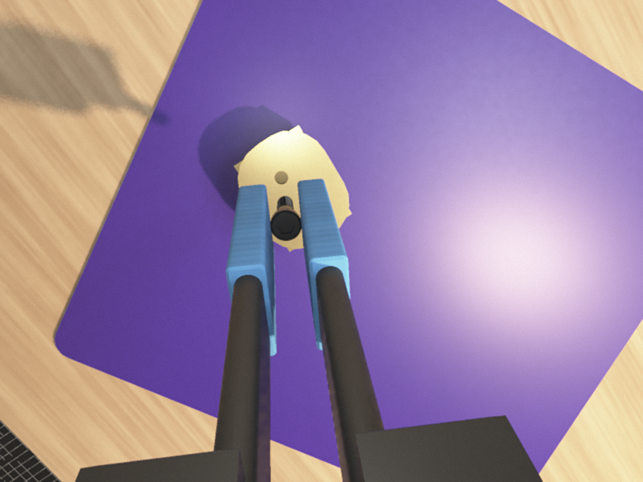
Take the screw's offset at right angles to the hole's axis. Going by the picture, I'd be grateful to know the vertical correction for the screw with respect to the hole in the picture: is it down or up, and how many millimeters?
Up, 3.6 mm
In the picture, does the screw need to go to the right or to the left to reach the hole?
It needs to go to the left.
